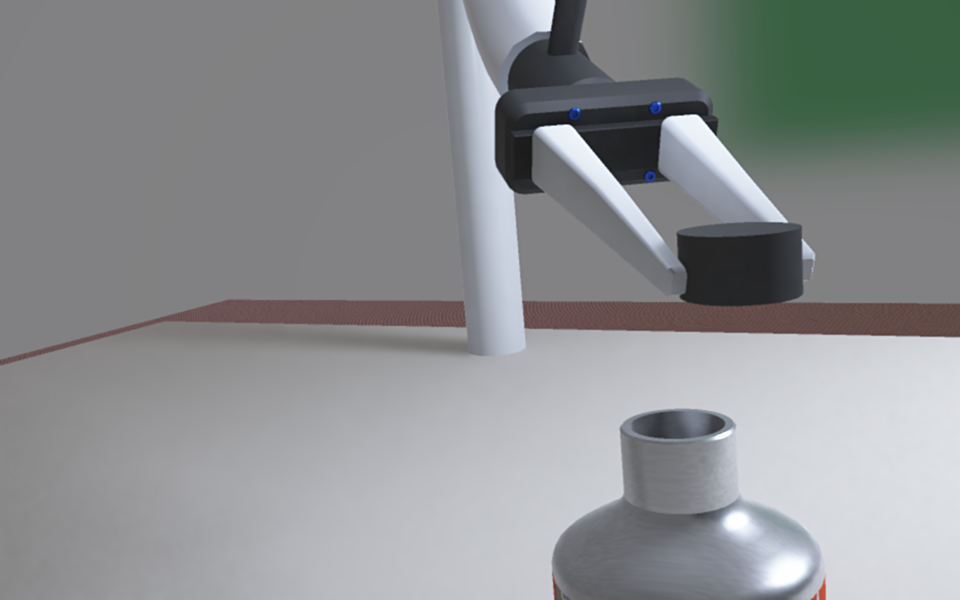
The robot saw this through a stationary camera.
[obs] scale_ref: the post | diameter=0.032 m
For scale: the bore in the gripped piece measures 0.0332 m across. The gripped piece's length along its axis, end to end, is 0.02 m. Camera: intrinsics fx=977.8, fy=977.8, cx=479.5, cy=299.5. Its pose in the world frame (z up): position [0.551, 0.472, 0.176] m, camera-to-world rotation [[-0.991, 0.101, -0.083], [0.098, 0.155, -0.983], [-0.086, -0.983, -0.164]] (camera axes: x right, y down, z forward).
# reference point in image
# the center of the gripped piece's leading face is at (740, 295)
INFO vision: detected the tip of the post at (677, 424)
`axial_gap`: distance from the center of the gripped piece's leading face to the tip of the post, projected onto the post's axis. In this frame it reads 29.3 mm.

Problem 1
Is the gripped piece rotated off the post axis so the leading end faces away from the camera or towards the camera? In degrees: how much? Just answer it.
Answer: 0°
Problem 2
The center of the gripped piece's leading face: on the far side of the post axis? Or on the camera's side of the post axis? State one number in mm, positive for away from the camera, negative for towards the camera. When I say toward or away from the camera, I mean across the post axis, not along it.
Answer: 36
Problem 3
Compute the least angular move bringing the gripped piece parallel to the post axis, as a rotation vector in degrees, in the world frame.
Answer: [0, 0, 0]
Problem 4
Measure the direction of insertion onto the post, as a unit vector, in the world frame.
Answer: [0.00, 0.00, -1.00]
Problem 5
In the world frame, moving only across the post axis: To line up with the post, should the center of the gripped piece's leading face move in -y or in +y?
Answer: +y
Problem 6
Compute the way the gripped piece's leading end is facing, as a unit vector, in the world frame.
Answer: [0.01, 0.00, -1.00]
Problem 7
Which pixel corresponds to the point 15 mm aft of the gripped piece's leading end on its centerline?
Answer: (738, 246)
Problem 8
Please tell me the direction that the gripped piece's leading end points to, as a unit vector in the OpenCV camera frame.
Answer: [0.08, 0.98, 0.17]
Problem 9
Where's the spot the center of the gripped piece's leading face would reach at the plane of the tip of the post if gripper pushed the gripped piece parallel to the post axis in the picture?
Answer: (744, 388)
